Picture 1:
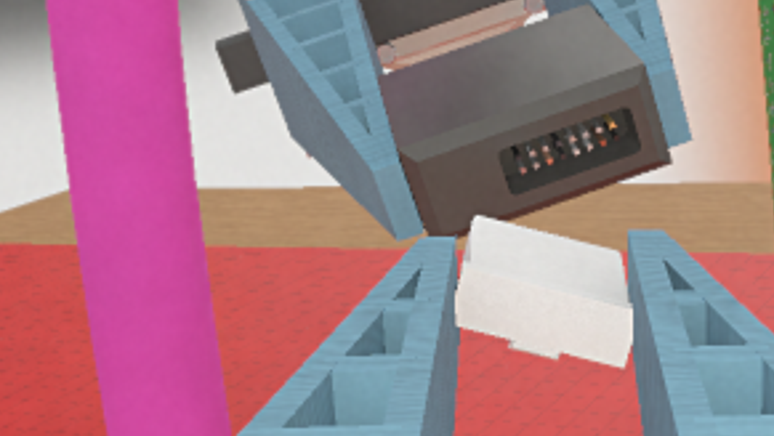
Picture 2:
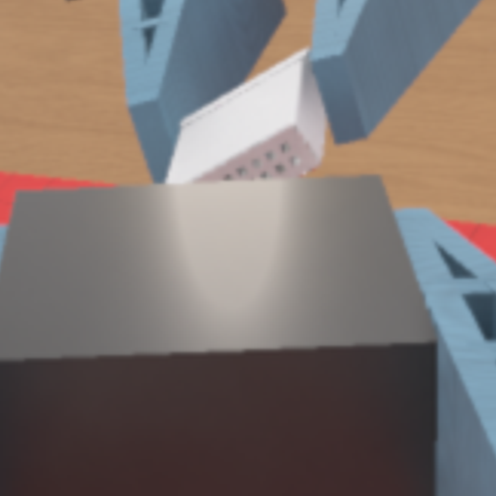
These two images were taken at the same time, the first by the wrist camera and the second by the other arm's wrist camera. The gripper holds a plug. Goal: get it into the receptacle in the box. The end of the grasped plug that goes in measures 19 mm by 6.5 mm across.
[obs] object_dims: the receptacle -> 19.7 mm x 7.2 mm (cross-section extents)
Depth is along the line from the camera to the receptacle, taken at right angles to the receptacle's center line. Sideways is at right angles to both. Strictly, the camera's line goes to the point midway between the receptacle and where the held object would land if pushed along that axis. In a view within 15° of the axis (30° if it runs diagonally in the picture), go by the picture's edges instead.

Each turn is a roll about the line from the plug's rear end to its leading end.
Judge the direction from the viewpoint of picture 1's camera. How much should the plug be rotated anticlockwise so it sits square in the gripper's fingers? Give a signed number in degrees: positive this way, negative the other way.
17
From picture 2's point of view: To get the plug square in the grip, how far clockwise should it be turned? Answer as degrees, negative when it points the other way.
17
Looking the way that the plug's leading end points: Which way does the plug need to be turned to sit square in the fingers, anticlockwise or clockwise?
anticlockwise
